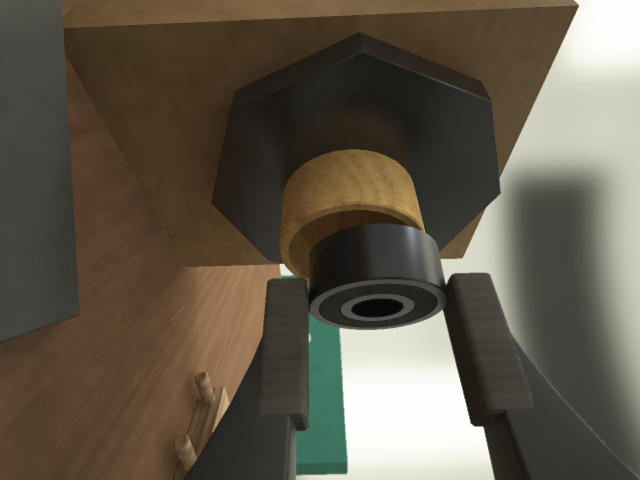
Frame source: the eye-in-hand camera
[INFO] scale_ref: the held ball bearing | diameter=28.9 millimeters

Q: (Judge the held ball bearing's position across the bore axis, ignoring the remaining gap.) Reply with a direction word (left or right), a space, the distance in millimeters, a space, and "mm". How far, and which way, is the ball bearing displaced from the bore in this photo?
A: right 4.3 mm
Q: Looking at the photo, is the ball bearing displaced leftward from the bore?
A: No
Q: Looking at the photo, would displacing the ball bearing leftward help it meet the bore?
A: Yes
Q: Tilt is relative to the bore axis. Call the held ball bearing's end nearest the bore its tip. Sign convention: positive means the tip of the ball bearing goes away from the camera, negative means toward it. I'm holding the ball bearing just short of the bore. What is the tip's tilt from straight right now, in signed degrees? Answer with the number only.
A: -6
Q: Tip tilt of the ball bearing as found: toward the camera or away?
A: As found, the tip is tilted 6° toward the camera.
